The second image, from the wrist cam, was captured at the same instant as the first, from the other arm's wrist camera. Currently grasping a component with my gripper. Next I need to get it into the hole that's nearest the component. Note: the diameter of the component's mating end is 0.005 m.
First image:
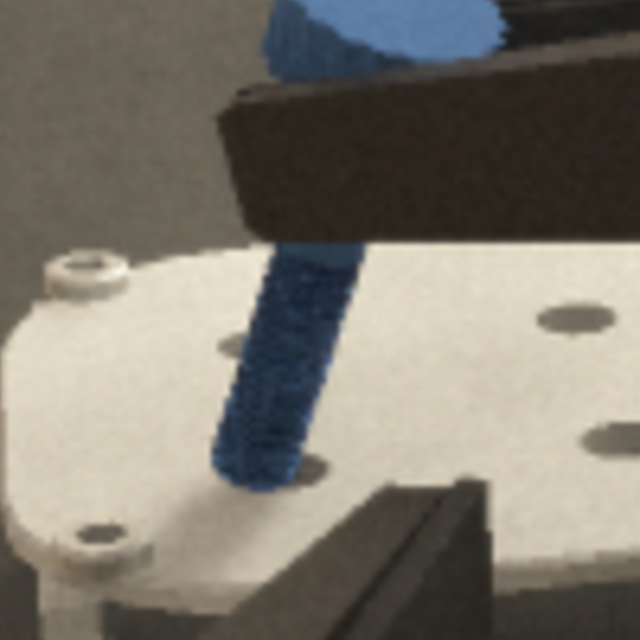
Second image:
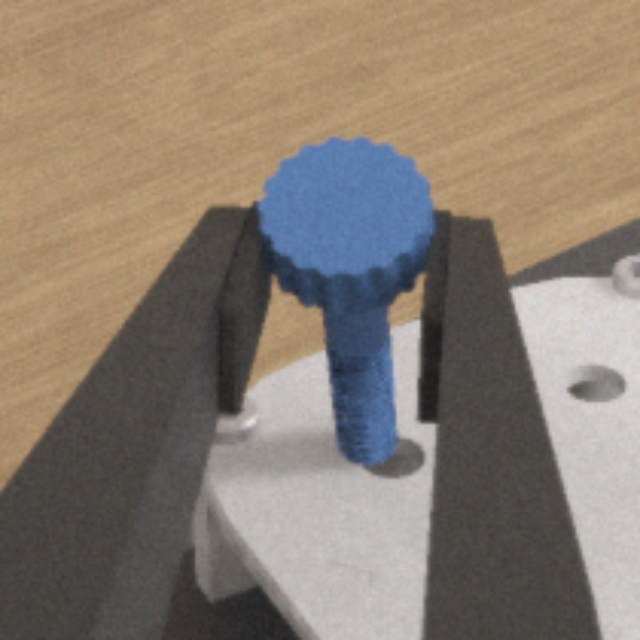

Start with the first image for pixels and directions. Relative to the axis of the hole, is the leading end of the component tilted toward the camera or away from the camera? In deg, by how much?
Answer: away, 12°
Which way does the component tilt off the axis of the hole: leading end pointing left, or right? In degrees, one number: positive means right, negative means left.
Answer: -17
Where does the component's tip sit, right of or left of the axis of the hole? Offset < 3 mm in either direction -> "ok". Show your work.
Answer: Leading end at (252, 468), hole at (283, 471)
Gap along the axis ≈ 1.0 mm
Pushed straight in, it lands at (253, 483)
Its miss has a component of 31.3 px left
Scale that way ≈ 18.05 px/mm
Offset = 31.3 / 18.05 = 1.7 mm
Final answer: ok
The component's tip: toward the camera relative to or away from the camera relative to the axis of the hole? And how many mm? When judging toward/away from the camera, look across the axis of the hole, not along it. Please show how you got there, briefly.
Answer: The first image: leading end at (252, 468), hole at (283, 471)
The second image: leading end at (367, 440), hole at (392, 456)
Let g be the gap along the axis, d the offset away from the first image's camera, and s the offset to the right in the first image
s ≈ -1.7 mm
In the first image it looks 0.3 mm out along the axis: 0.91 g + 0.41 d = 0.3
In the second image it looks -2.0 mm across the axis (right is positive): 0.88 d + 0.47 s = -2.0
Solving: g = 0.9 mm, d = -1.4 mm
Final answer: toward, 1.4 mm
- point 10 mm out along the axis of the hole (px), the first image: (271, 310)
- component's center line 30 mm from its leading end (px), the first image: (389, 23)
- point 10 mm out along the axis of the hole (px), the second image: (393, 355)
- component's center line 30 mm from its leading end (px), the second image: (346, 216)
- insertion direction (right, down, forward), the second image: [-0.02, 0.86, 0.50]
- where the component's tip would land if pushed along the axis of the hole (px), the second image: (367, 449)
